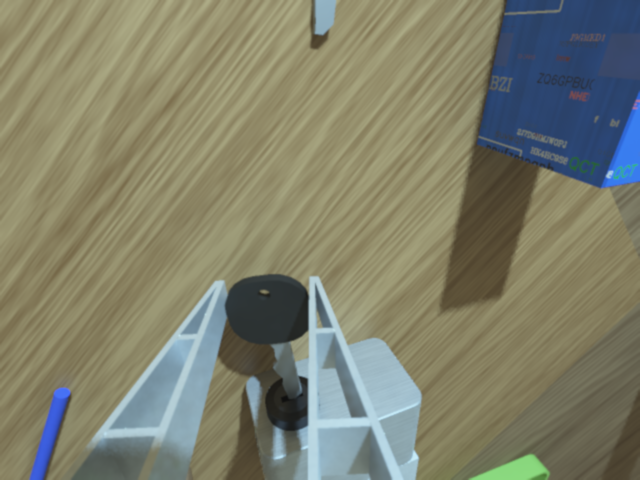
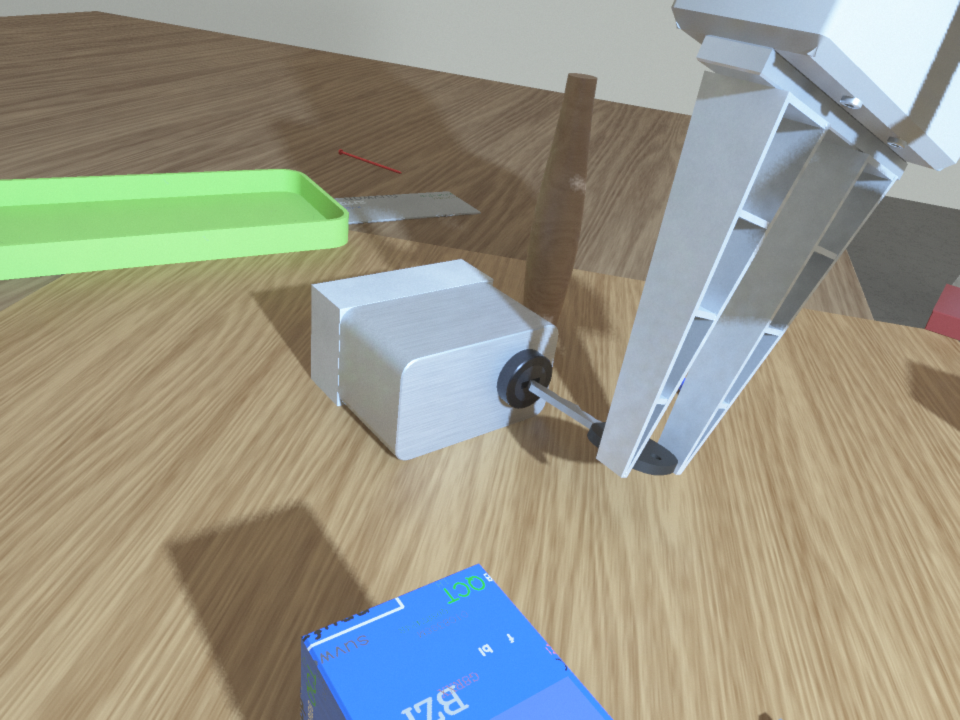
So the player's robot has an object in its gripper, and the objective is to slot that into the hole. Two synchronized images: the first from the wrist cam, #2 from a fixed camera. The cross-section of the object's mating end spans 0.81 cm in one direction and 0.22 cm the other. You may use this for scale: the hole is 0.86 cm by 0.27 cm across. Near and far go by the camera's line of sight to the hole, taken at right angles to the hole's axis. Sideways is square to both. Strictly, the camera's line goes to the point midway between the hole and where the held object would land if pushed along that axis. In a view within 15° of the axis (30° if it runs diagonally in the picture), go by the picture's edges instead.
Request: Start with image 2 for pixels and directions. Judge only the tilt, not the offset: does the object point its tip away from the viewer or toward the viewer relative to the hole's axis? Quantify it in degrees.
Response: 4° toward
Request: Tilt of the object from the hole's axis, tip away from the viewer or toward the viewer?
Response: Toward
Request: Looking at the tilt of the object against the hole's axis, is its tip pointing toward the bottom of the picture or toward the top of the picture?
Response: Down
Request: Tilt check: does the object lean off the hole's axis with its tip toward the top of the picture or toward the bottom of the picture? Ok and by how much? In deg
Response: 3° down
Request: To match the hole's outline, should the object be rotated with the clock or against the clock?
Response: against
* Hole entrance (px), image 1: [292, 396]
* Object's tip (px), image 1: [292, 396]
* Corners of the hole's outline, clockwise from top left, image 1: [280, 397], [301, 390], [303, 395], [282, 403]
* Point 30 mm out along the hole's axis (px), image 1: [285, 340]
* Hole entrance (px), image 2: [530, 383]
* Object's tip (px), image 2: [530, 383]
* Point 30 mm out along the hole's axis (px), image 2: [590, 427]
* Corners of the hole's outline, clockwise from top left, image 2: [521, 382], [540, 377], [539, 383], [520, 389]
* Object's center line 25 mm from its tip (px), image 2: [584, 417]
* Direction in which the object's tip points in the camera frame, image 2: [-0.67, -0.43, 0.60]
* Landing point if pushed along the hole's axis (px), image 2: [530, 383]
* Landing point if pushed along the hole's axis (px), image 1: [292, 396]
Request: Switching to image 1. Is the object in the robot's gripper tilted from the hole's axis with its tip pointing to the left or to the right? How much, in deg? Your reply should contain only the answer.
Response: 5° right
